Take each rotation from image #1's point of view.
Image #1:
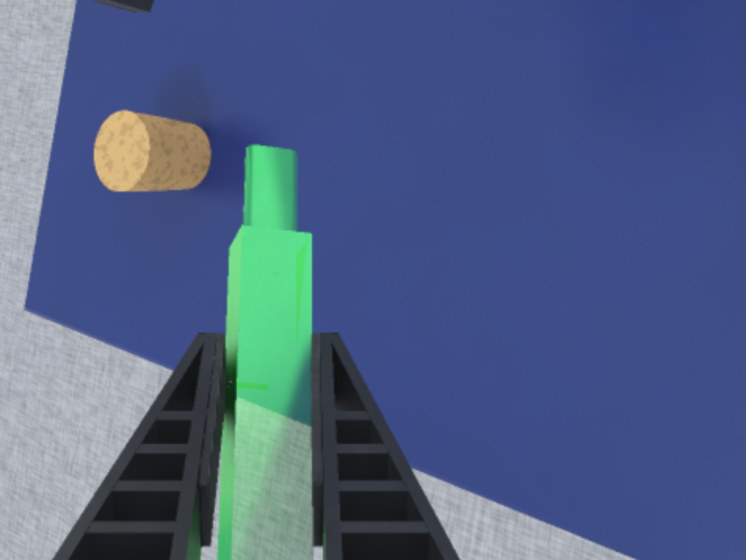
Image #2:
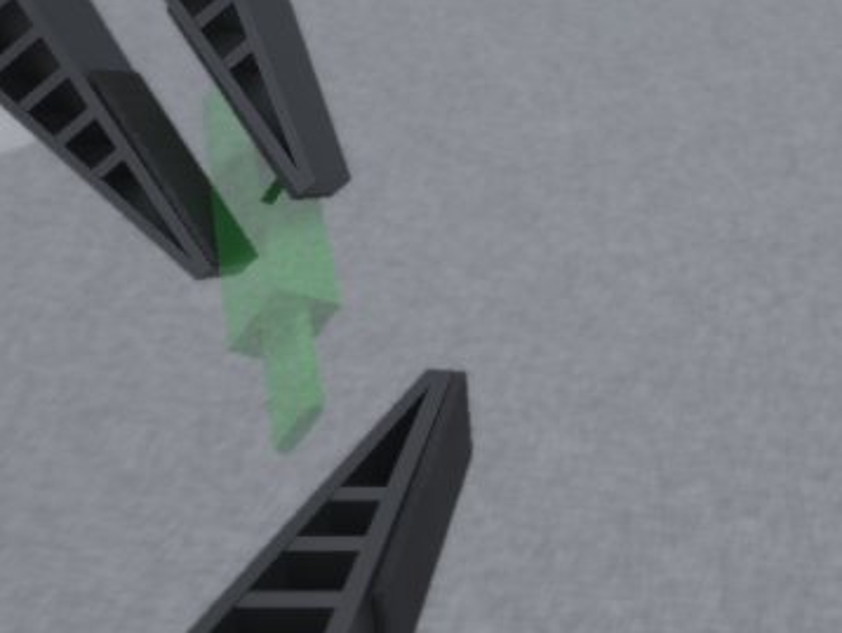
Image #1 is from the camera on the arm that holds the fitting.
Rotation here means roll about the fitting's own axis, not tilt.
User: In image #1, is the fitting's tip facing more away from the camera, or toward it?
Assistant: Away
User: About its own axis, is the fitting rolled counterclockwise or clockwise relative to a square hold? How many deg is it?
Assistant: Clockwise, 15.6°
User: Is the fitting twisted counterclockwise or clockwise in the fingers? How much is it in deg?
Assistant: Clockwise, 15.6°
